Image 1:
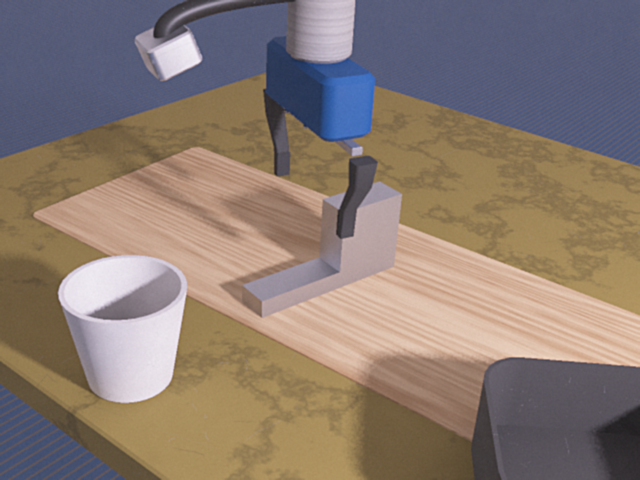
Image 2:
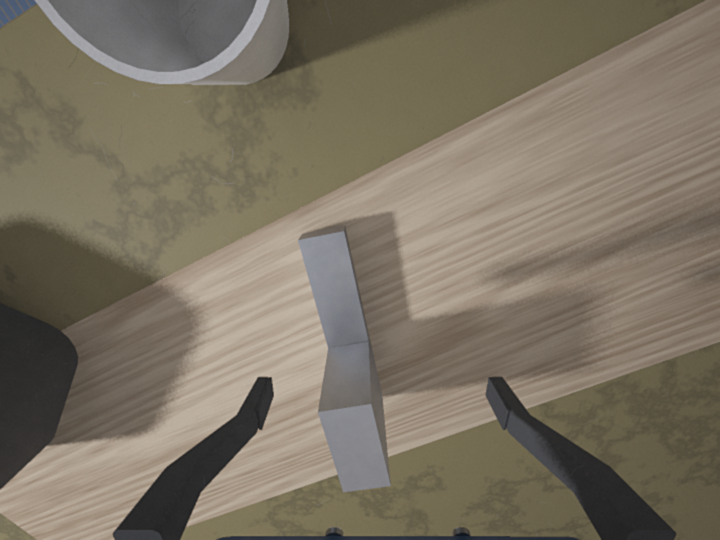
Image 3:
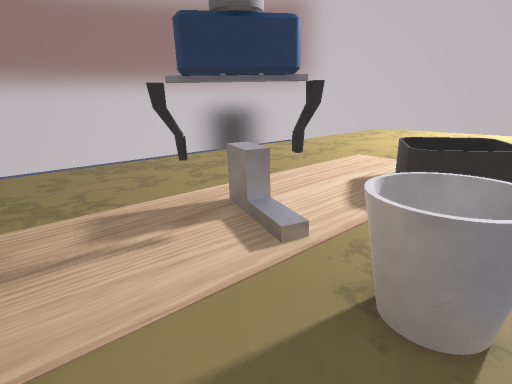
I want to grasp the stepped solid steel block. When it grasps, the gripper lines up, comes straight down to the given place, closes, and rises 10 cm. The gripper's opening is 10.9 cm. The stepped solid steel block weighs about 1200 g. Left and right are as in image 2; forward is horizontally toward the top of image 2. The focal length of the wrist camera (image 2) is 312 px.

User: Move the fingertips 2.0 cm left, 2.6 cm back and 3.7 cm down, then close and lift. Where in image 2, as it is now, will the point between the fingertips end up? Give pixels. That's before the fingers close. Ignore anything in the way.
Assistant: [344, 377]

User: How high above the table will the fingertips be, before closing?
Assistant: 3.0 cm

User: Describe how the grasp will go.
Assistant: It's held firmly, and lifts cleanly.

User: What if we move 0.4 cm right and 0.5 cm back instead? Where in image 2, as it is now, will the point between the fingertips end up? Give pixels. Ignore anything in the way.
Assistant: [387, 393]

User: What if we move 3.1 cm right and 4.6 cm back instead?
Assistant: [432, 451]

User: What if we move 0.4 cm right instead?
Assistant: [386, 386]

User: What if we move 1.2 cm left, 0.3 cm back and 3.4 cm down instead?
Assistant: [356, 350]
